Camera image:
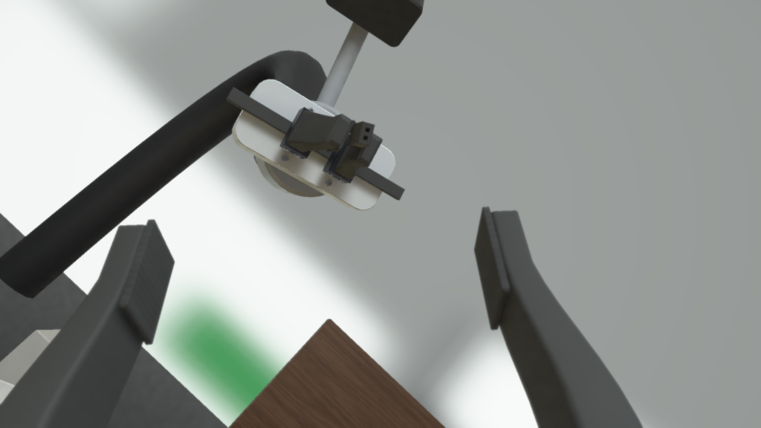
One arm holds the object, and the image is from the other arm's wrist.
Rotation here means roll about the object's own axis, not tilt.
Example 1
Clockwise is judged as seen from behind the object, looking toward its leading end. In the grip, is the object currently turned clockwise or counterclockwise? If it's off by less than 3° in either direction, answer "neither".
clockwise
